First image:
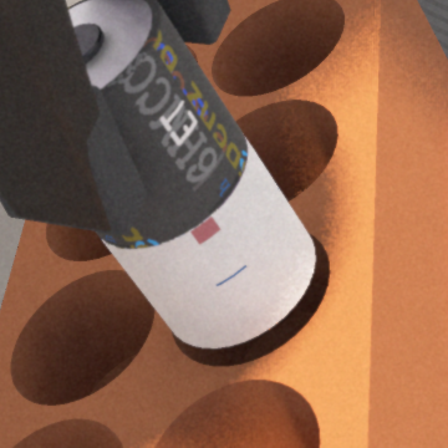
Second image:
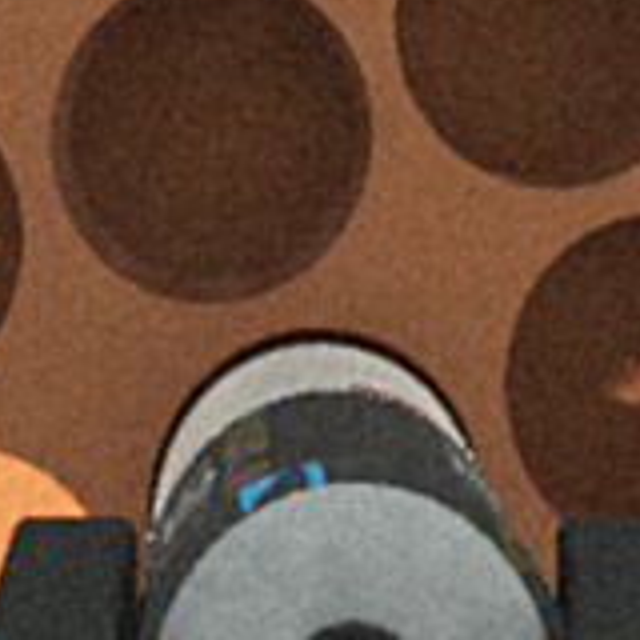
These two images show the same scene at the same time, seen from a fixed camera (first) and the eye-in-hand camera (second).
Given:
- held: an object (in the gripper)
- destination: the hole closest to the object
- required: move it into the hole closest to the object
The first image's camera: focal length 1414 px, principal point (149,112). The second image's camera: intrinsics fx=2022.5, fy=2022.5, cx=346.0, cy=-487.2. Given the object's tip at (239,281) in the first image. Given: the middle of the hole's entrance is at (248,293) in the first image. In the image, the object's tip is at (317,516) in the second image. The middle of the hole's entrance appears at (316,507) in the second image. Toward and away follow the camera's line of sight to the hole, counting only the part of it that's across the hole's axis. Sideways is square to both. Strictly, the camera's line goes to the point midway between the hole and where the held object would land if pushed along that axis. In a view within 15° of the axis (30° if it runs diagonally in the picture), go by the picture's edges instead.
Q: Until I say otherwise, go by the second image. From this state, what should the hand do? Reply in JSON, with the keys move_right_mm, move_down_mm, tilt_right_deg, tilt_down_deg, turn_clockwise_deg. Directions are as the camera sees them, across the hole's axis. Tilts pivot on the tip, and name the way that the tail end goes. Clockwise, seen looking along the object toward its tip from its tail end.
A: {"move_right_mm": 0.1, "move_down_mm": 0.0, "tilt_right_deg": 0, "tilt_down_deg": 0, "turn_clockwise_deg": 0}
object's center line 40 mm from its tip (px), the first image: (112,102)
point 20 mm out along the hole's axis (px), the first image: (189,210)
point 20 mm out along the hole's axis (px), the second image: (327,566)
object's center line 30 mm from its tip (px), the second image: (335,614)
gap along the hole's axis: 3 mm
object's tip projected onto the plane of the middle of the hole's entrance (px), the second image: (315,508)
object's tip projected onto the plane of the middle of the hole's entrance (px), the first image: (248,294)
